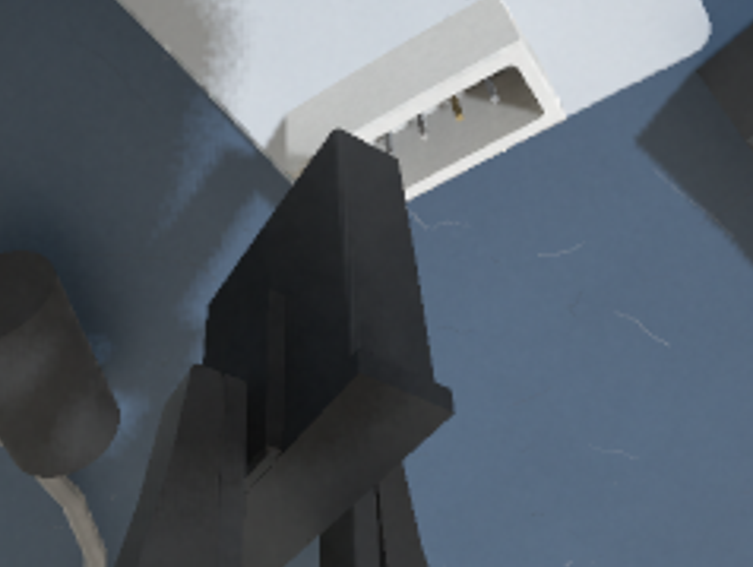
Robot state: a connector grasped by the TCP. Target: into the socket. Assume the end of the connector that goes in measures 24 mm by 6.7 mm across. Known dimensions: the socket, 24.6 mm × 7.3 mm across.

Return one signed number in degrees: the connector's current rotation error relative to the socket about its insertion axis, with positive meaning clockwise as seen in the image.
-24
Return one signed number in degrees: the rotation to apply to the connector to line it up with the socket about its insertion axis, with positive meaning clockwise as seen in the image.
24
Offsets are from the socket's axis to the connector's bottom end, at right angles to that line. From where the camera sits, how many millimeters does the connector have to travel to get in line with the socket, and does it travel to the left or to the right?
13.6 mm, to the right
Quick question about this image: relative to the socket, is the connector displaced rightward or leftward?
It's displaced leftward.
